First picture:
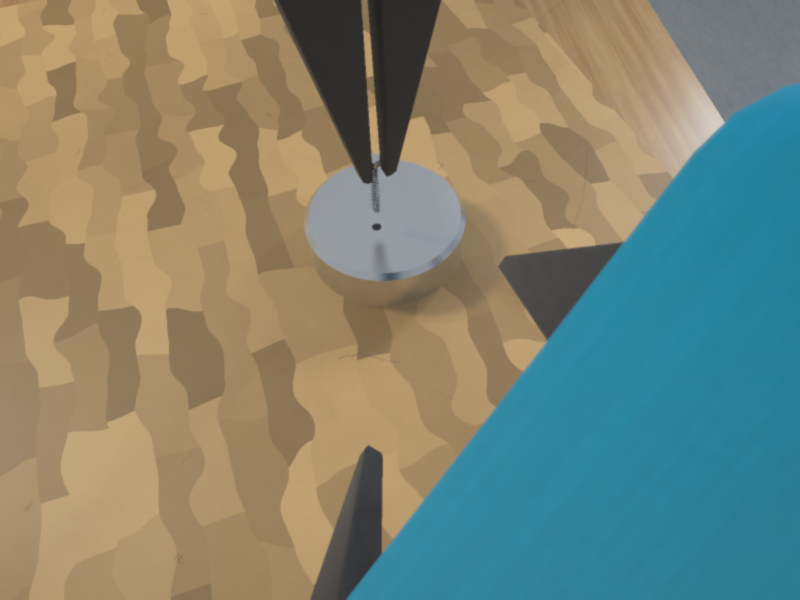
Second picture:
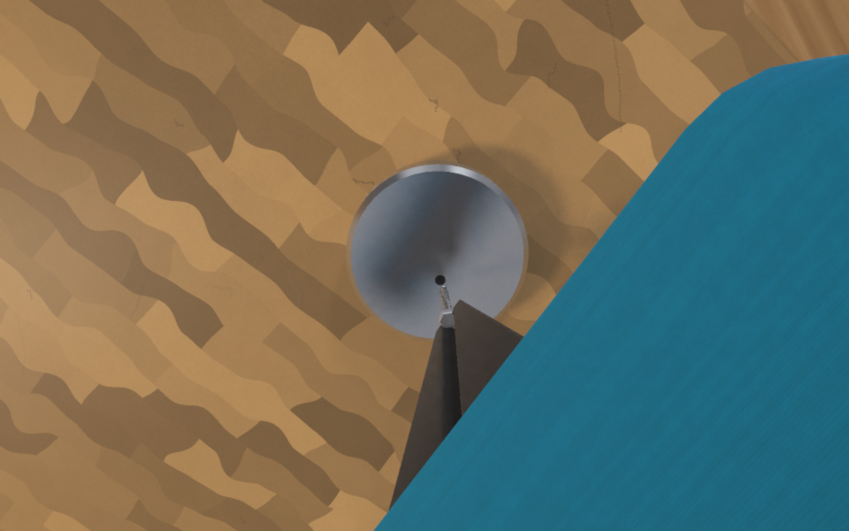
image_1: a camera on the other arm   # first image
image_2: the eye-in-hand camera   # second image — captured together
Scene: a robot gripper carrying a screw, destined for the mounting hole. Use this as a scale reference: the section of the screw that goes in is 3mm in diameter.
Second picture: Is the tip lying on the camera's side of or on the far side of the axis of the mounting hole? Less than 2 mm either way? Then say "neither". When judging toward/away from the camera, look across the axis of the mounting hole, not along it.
neither
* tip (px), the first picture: (376, 210)
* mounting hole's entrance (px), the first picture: (376, 226)
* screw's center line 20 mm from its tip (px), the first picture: (373, 169)
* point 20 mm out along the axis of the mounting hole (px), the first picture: (373, 187)
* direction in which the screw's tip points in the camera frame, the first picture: [0.01, 0.54, 0.84]
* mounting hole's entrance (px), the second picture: (440, 280)
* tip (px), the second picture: (443, 290)
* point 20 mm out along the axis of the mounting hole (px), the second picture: (442, 299)
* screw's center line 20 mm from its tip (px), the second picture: (447, 313)
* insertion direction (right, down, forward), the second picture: [0.00, -0.26, 0.97]
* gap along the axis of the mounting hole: 9.6 mm
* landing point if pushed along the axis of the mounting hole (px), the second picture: (442, 281)
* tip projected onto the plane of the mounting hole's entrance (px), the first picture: (377, 228)
